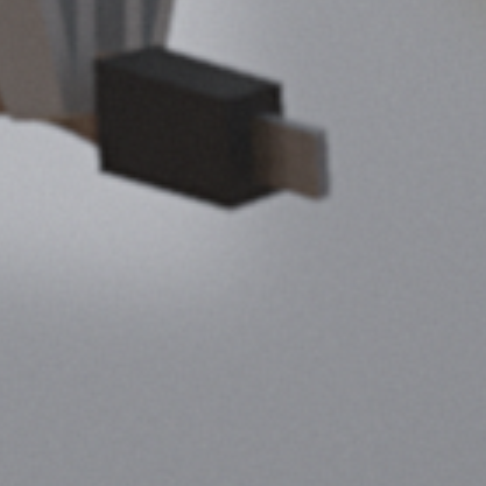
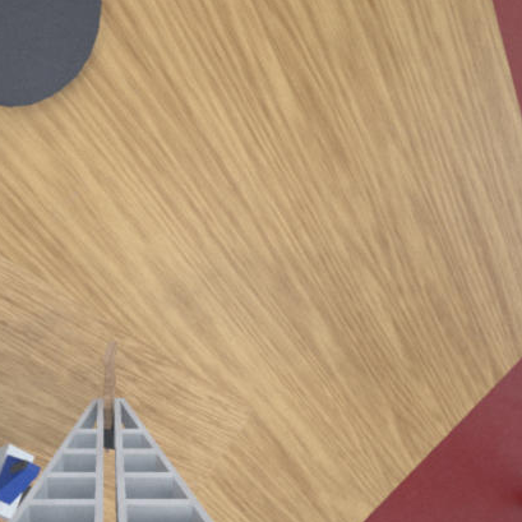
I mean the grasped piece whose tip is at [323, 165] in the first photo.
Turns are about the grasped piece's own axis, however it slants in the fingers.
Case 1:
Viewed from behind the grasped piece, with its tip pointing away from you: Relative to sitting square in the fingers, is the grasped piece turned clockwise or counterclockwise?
clockwise
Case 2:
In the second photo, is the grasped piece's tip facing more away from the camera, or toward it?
away
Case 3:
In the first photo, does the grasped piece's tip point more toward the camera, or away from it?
toward
